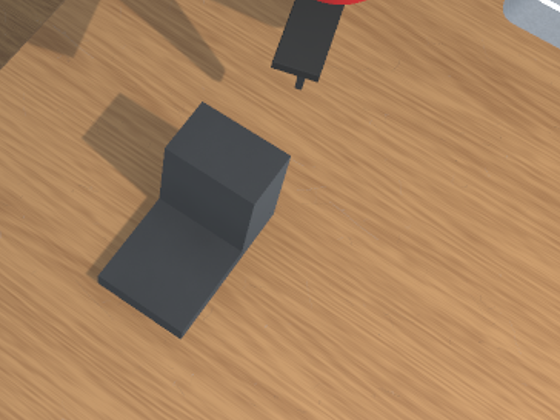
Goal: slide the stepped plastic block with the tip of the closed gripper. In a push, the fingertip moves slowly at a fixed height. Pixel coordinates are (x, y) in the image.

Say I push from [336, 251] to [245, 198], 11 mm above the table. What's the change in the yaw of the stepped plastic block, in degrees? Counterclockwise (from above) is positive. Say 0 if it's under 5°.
18
